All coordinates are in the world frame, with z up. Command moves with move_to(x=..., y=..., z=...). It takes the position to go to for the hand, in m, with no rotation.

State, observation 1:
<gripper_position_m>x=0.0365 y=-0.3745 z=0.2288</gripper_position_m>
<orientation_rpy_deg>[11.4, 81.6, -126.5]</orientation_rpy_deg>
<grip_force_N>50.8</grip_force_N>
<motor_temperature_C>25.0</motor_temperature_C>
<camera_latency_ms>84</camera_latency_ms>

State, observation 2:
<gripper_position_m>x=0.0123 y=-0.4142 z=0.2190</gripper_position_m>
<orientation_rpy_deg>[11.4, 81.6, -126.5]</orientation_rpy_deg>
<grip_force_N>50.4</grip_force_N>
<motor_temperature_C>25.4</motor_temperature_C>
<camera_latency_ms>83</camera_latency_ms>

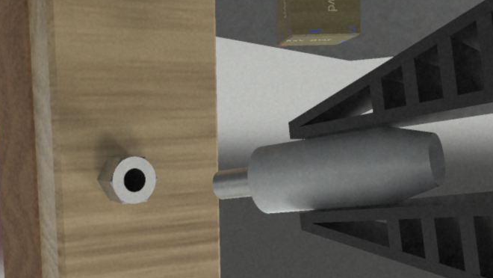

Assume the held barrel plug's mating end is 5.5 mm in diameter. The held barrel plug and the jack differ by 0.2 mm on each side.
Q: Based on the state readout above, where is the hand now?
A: x=0.0123 y=-0.4142 z=0.2190

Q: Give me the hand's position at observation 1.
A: x=0.0365 y=-0.3745 z=0.2288

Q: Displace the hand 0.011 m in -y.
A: move_to(x=0.0123, y=-0.4252, z=0.2190)
